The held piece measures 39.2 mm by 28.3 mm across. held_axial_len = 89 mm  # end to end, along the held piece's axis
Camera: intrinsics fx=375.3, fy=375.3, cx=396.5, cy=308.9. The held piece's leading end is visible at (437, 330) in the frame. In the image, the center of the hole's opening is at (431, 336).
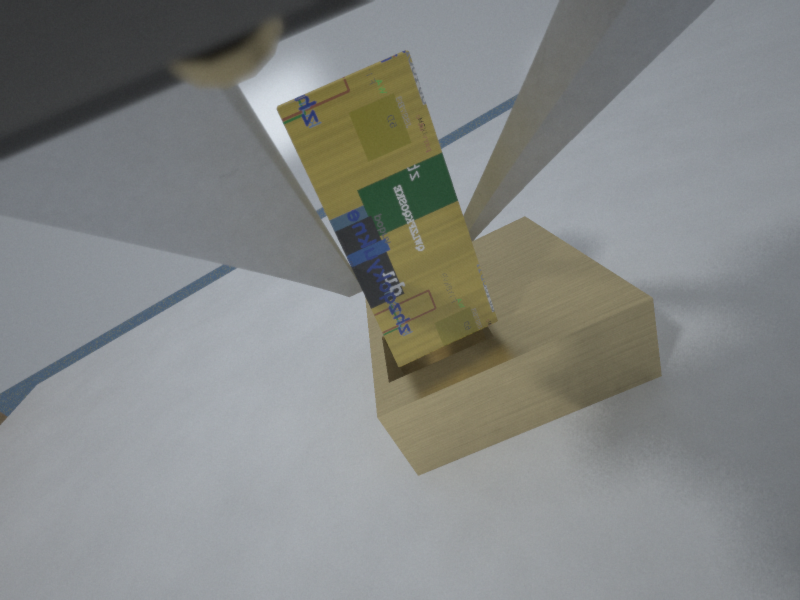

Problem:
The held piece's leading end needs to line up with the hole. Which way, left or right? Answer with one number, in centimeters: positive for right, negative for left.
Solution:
-0.33

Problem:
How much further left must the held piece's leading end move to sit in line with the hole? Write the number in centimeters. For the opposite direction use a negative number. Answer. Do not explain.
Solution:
0.33

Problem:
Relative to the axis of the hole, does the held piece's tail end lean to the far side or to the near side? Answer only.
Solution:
far side

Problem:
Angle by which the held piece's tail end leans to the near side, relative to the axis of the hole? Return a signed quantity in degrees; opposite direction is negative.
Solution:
-7

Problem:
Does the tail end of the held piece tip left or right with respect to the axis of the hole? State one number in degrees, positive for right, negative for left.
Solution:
4

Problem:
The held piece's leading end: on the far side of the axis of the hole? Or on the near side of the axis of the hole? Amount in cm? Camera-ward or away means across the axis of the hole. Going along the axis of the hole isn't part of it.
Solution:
near side, 0.51 cm

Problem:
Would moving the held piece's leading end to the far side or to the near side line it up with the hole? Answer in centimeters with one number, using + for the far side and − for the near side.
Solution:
0.51

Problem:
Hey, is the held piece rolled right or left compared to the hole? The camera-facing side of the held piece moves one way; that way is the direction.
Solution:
right
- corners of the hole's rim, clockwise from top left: (381, 336), (469, 296), (493, 336), (388, 382)
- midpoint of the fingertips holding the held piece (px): (408, 264)
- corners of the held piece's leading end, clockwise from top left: (388, 336), (469, 299), (496, 322), (400, 366)
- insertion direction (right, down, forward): [0.42, 0.77, 0.48]
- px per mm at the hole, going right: 2.4
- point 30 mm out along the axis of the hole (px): (401, 277)
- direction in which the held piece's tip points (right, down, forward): [0.38, 0.85, 0.37]
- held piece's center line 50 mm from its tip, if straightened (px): (382, 216)
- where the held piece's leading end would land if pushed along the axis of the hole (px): (442, 339)
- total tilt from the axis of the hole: 8 degrees
